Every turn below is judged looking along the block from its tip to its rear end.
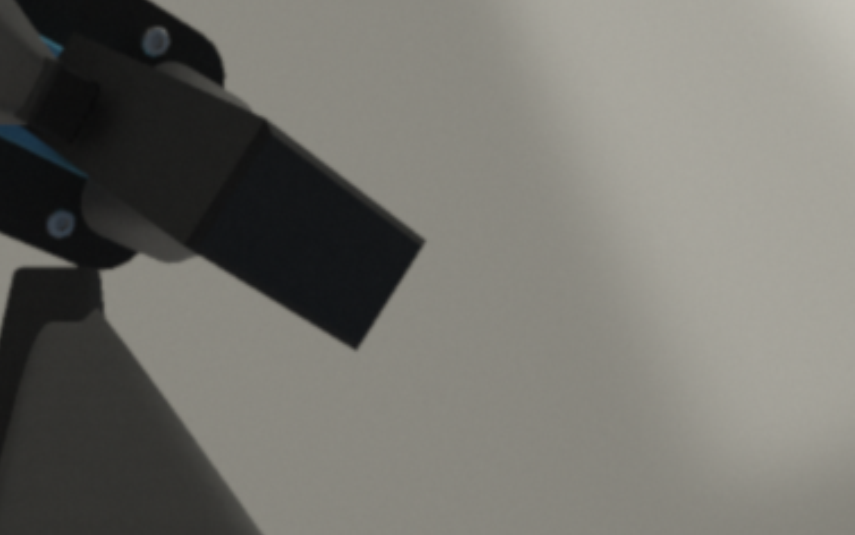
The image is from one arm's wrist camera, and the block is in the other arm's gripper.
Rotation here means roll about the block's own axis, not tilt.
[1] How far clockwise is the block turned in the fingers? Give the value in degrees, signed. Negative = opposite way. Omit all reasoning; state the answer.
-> 5
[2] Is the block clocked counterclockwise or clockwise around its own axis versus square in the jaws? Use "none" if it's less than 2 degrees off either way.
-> Clockwise
